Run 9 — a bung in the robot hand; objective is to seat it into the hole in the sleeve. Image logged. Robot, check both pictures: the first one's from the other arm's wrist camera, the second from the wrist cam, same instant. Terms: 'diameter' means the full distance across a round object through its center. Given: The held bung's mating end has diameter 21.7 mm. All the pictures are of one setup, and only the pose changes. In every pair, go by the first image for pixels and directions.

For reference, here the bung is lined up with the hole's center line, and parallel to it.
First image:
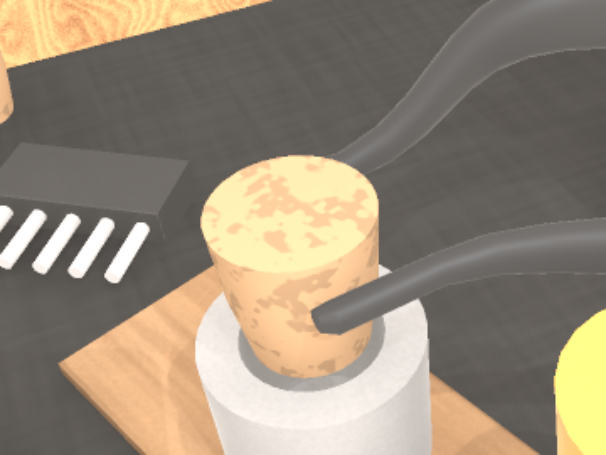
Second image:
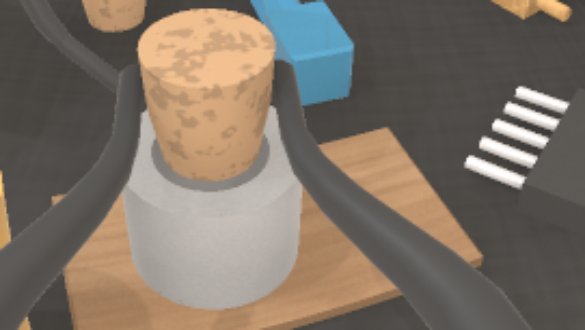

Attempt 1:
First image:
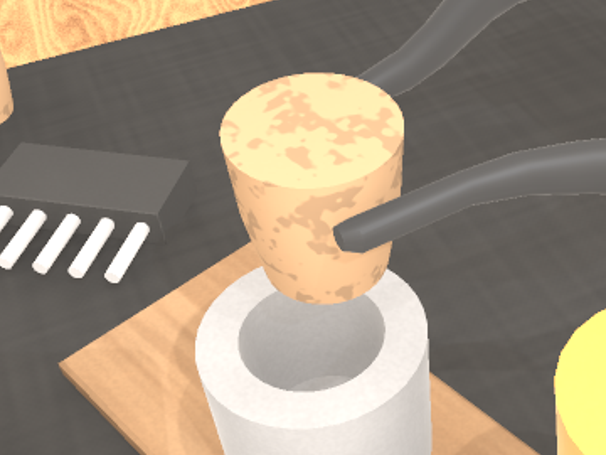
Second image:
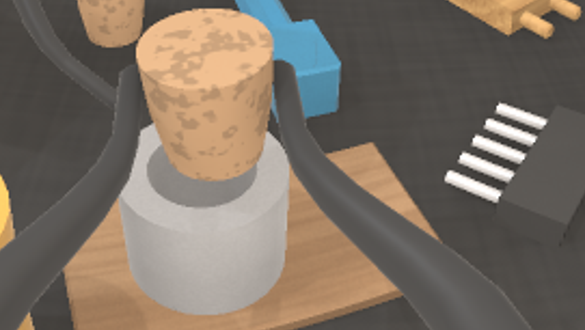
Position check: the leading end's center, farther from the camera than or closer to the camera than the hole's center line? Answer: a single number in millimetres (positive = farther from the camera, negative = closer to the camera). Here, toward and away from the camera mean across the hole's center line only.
+4.3
